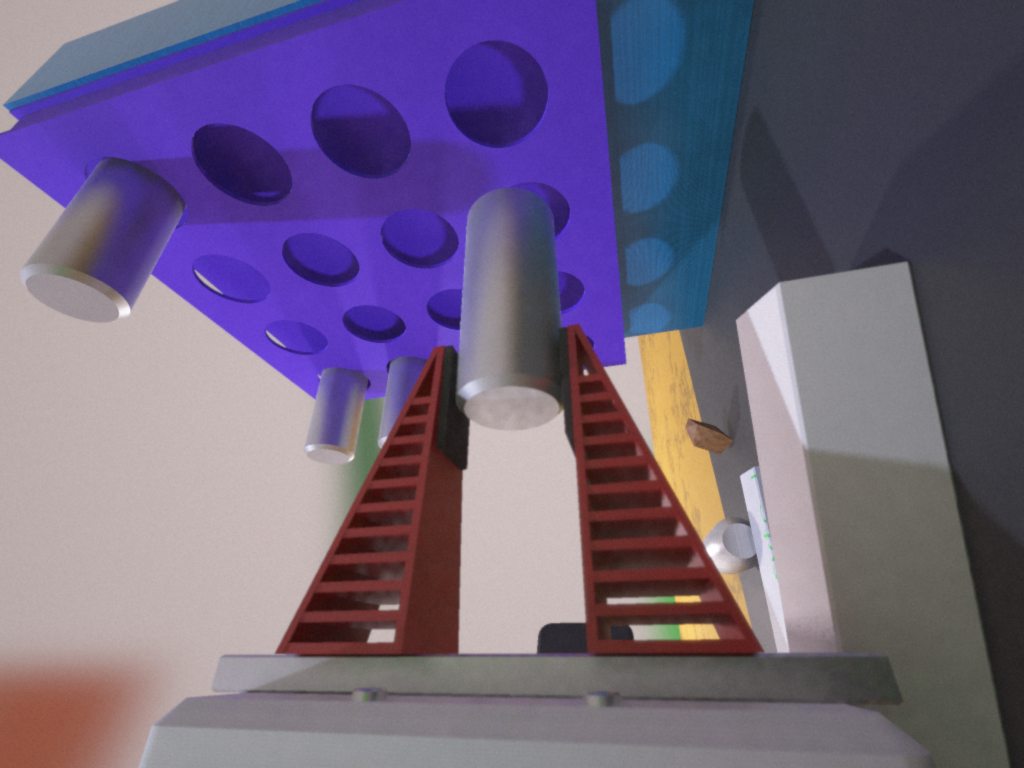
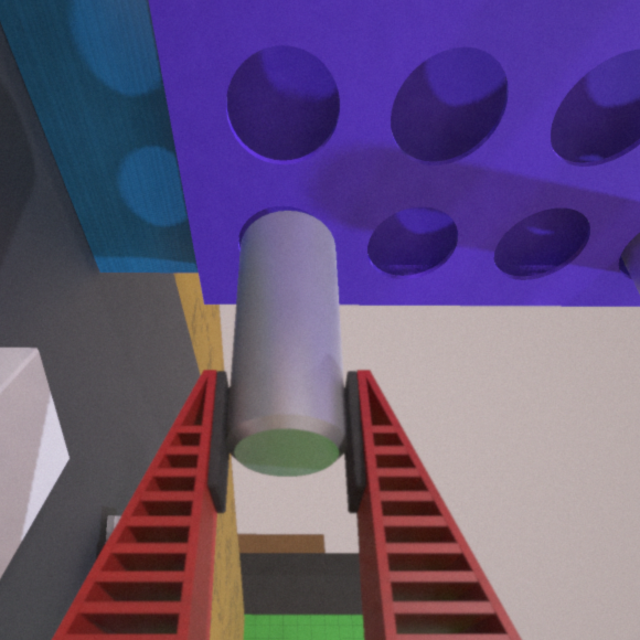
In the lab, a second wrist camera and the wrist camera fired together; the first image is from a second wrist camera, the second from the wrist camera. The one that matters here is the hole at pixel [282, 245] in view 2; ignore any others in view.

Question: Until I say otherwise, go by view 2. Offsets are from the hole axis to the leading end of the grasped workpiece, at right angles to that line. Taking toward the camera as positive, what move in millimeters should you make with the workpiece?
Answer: -21.4 mm

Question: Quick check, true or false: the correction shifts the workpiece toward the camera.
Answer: False

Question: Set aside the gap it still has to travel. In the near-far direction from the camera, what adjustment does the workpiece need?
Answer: Move it farther from the camera.

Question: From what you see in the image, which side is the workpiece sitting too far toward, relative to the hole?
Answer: The right

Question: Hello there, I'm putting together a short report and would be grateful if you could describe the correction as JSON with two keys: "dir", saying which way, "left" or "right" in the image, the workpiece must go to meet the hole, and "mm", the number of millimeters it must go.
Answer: {"dir": "left", "mm": 1.5}

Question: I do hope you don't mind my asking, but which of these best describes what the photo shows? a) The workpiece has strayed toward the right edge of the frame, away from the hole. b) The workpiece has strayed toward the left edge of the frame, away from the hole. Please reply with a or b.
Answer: a
